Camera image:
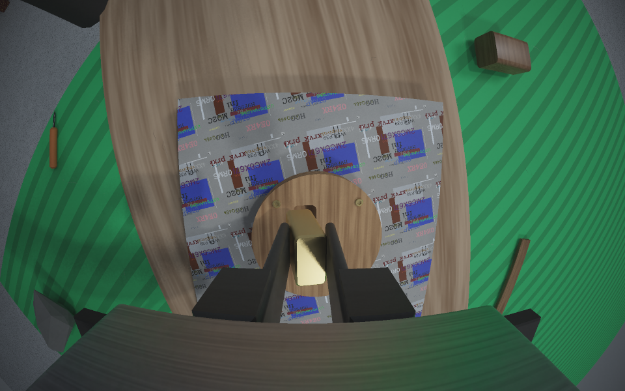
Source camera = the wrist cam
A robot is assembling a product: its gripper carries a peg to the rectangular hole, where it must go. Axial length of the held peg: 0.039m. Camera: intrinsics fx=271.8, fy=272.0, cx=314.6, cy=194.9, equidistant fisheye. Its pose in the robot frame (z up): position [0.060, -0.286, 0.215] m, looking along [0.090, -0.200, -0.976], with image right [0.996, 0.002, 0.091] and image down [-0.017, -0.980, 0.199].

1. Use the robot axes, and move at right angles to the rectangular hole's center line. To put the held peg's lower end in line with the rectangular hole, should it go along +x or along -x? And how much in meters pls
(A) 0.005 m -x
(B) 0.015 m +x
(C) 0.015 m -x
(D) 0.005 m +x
D
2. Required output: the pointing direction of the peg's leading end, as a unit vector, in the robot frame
[-0.11, 0.06, -0.99]
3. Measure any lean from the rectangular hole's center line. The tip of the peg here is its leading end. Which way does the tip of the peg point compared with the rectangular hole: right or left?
Left
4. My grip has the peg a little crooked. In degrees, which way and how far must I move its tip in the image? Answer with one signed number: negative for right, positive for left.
-6°
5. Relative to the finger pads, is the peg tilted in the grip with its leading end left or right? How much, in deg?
11° left
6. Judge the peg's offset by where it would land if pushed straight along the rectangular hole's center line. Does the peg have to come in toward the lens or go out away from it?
out
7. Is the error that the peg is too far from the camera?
No
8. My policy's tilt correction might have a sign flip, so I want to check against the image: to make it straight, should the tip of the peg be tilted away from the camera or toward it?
The tip should be tilted away from the camera.
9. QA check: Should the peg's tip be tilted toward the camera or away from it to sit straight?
The tip should be tilted 4° away from the camera.
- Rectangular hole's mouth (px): [305, 224]
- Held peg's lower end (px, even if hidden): [298, 230]
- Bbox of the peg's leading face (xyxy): [287, 210, 310, 250]
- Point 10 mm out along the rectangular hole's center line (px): [305, 229]
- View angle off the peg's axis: 24°
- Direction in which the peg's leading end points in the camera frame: [-0.20, -0.25, 0.95]
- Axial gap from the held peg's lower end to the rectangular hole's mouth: 0.027 m
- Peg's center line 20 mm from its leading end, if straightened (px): [300, 243]
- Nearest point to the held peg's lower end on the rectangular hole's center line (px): [307, 238]
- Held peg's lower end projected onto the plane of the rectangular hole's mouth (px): [297, 217]
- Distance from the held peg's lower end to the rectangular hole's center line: 0.007 m
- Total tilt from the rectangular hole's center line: 7°
